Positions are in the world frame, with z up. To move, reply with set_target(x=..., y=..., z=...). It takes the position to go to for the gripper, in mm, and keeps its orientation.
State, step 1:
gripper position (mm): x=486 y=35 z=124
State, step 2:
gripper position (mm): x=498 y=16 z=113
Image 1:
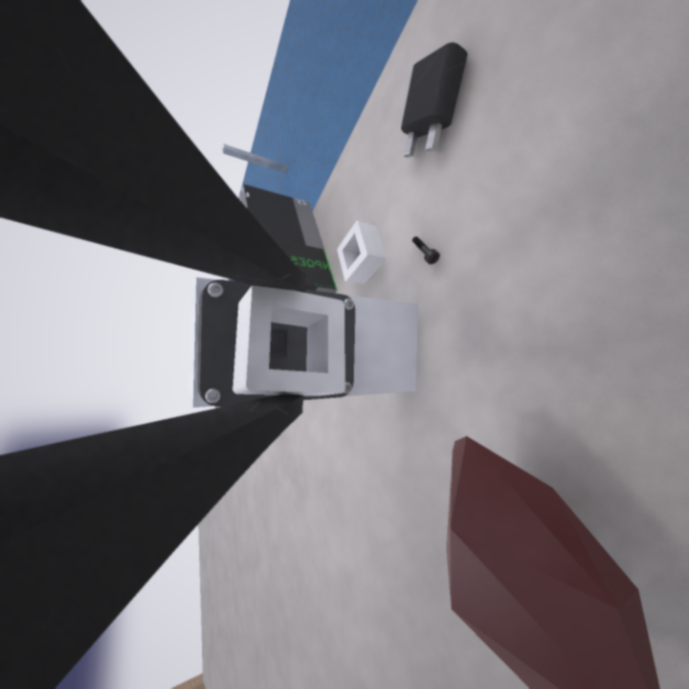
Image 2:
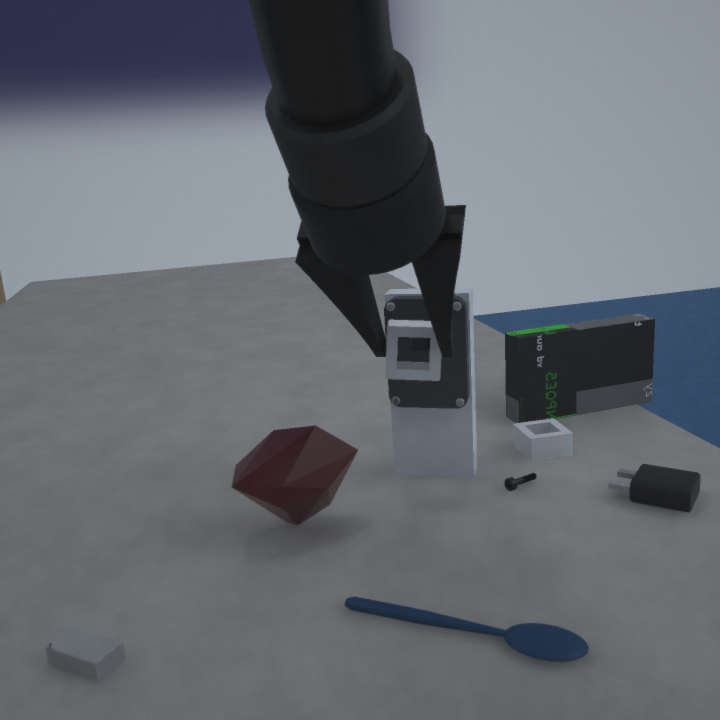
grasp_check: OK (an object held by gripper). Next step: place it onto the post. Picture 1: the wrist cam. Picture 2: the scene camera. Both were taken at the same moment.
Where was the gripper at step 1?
x=486 y=35 z=124
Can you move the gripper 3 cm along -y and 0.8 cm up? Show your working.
Now at x=498 y=16 z=113
Move by x=0 y=-30 z=8
x: 498 + 0 = 498
y: 16 - 30 = -14
z: 113 + 8 = 121
Answer: set_target(x=498, y=-14, z=121)
